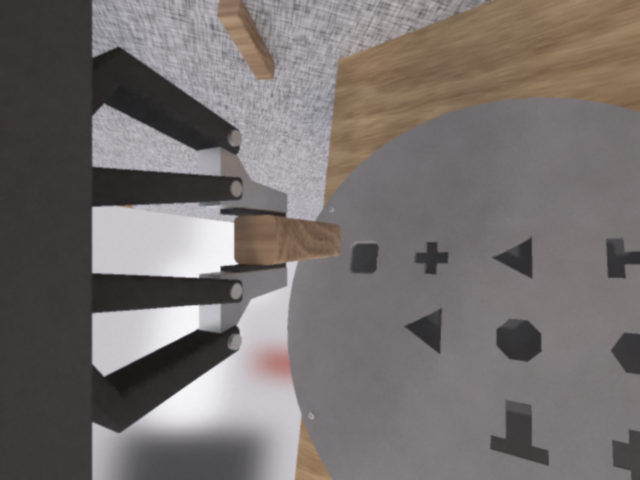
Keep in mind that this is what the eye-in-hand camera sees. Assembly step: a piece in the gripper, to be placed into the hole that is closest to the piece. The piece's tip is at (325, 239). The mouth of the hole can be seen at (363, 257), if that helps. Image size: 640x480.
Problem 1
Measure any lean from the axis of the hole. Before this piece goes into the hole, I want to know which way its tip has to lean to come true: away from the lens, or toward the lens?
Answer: Toward the lens
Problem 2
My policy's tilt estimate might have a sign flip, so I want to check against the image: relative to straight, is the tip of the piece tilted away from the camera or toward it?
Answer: The tip is tilted away from the camera.
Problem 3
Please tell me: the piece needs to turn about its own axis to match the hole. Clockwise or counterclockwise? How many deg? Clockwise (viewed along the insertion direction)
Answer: 0°
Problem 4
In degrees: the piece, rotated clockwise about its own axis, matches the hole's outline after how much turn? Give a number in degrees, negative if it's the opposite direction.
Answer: 0
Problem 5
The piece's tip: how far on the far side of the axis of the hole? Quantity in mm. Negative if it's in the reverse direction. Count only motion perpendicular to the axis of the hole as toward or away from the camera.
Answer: +0.7
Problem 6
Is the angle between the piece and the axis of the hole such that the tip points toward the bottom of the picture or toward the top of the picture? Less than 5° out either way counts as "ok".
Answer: up
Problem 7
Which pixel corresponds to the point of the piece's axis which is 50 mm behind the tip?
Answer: (281, 239)
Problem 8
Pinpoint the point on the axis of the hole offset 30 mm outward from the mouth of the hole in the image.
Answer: (336, 247)
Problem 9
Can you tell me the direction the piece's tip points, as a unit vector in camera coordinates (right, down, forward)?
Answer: [0.36, 0.00, 0.93]
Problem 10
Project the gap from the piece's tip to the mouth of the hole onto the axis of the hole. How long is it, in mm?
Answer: 41.5 mm
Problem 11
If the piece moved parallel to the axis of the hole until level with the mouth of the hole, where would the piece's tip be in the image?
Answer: (363, 254)
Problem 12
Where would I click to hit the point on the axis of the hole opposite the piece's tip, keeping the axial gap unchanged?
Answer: (324, 243)
